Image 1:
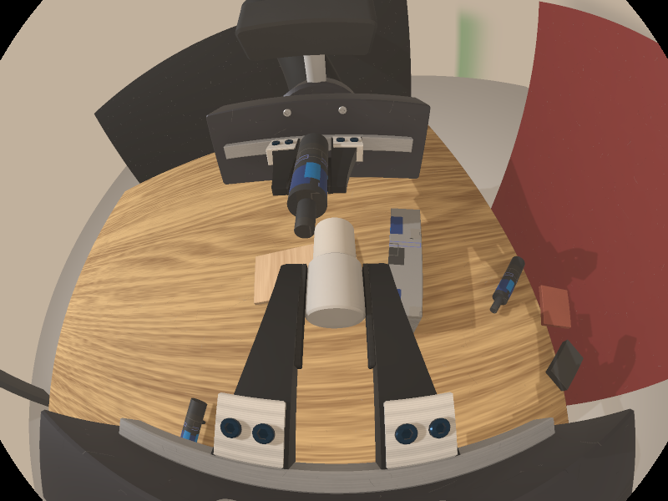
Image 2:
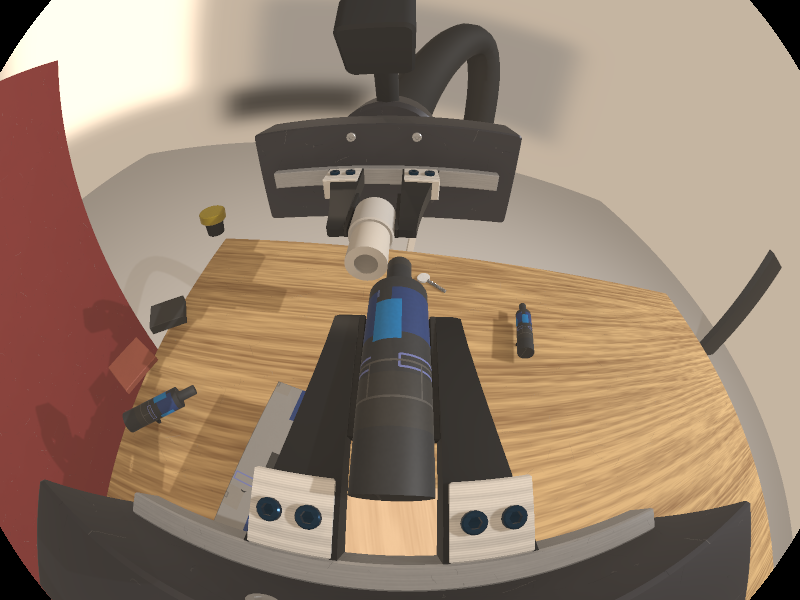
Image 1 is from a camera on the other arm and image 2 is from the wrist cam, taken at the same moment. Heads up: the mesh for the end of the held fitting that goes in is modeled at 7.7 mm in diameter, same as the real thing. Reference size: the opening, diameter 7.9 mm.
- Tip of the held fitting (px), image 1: [304, 232]
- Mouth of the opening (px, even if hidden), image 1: [334, 231]
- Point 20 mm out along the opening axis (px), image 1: [333, 196]
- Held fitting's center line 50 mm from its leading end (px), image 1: [312, 160]
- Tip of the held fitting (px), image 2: [399, 265]
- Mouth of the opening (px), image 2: [365, 264]
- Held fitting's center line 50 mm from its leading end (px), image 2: [394, 418]
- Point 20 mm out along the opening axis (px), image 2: [358, 310]
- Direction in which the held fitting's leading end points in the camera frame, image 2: [0.02, -0.72, 0.70]
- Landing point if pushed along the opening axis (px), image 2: [399, 265]
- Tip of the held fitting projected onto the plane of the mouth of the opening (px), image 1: [304, 232]
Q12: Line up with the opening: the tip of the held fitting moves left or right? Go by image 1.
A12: Right
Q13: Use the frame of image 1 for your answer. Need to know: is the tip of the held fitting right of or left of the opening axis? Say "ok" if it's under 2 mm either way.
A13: Left
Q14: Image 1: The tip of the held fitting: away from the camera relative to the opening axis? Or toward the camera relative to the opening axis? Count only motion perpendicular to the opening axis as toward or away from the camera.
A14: Away
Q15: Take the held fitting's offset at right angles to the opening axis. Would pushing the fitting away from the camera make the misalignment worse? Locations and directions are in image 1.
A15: Yes
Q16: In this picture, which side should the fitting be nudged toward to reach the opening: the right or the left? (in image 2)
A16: It should be nudged toward the left.
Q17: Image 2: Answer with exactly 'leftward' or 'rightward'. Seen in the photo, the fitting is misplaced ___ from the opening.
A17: rightward
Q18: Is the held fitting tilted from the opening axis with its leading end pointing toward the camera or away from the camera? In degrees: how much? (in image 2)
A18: Toward, 0.2°
